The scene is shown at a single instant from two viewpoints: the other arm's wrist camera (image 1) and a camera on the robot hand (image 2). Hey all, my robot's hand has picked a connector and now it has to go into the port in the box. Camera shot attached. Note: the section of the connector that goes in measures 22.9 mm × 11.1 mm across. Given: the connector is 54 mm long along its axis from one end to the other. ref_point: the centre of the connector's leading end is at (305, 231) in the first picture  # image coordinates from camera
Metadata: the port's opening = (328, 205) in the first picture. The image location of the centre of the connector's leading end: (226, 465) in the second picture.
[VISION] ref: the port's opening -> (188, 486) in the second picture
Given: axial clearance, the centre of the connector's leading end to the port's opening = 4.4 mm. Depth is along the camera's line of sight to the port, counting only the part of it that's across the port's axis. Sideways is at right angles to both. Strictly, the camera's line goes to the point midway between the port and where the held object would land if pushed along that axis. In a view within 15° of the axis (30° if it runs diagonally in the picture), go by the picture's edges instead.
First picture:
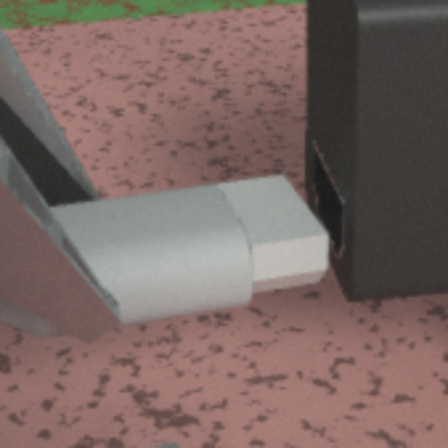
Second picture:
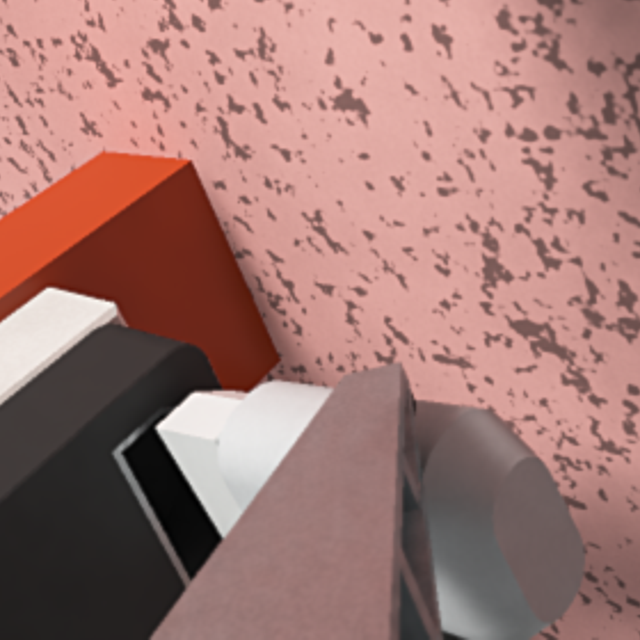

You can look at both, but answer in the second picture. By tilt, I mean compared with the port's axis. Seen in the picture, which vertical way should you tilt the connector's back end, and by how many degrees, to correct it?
Down, 4°
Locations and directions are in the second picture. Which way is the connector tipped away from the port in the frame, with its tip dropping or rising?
dropping
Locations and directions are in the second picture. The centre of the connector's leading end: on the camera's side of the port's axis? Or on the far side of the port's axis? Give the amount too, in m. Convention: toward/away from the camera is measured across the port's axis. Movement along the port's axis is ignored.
far side, 0.001 m
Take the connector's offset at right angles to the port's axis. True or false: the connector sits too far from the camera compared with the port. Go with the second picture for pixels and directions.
True
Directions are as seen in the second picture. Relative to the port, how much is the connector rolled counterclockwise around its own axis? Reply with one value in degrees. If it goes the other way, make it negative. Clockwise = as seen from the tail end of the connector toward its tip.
0
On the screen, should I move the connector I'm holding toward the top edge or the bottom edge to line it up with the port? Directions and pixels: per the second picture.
bottom
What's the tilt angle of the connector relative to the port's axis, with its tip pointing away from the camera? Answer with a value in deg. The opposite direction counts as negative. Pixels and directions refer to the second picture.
7
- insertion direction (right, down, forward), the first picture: [0.99, -0.07, 0.14]
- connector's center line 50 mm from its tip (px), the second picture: (512, 532)
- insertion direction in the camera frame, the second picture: [-0.79, -0.02, 0.62]
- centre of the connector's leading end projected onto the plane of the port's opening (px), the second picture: (205, 457)
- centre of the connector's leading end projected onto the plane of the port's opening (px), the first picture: (329, 229)
